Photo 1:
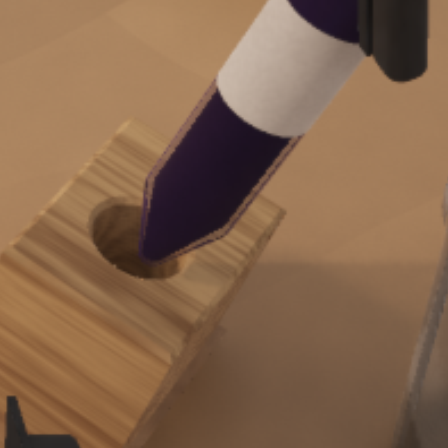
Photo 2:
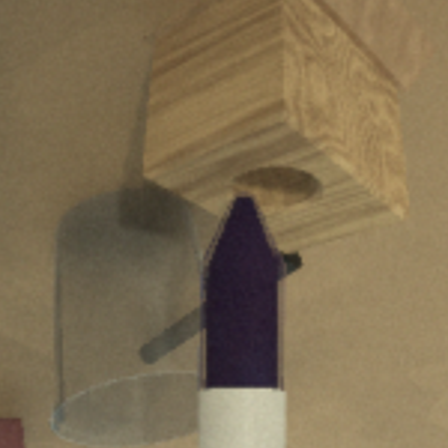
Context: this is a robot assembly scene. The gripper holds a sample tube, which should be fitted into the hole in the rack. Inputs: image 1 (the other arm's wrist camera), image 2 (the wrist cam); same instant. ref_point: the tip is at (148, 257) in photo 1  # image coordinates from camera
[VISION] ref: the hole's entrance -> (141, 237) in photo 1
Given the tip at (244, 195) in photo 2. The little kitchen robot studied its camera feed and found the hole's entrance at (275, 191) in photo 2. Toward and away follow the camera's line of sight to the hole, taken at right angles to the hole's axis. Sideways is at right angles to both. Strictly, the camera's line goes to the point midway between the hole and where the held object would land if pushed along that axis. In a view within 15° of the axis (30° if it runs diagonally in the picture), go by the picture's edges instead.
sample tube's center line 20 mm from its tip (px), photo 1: (216, 165)
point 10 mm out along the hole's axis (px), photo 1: (165, 192)
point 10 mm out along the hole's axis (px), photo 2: (275, 243)
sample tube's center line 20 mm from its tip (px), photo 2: (242, 311)
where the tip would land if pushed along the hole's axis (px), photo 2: (244, 186)
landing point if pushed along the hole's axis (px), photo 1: (144, 265)
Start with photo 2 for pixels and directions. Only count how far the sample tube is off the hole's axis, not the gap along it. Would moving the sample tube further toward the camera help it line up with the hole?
No
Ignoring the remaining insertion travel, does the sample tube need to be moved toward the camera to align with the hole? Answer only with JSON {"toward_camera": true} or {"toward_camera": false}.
{"toward_camera": false}
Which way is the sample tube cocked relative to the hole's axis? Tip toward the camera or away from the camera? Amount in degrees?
8° toward
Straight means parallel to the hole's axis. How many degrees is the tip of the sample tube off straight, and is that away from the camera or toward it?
8°, toward the camera
